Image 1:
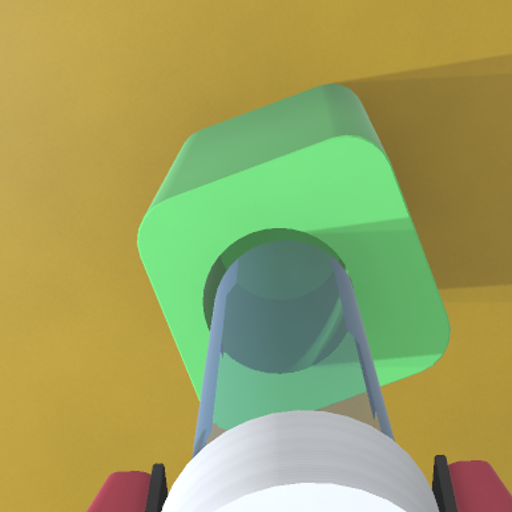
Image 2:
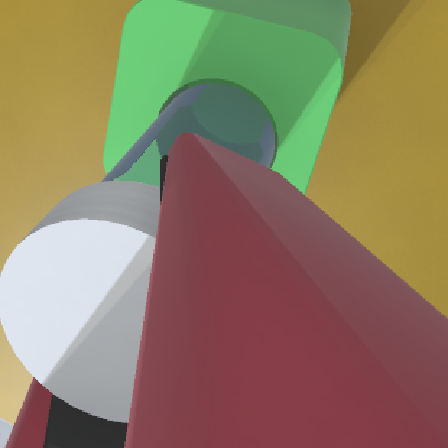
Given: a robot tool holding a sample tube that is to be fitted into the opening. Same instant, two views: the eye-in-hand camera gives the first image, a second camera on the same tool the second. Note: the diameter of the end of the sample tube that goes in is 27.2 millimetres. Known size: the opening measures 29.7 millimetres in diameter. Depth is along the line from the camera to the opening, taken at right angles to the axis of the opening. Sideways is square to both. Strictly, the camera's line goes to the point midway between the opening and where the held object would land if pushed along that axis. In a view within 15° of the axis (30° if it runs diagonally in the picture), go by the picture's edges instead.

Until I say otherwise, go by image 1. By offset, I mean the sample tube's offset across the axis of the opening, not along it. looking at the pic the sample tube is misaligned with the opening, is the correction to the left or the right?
to the left
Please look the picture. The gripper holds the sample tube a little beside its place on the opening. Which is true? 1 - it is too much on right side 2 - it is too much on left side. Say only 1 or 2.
1
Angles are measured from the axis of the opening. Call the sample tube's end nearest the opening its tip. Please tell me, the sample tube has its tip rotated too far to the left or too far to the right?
Too far to the left.
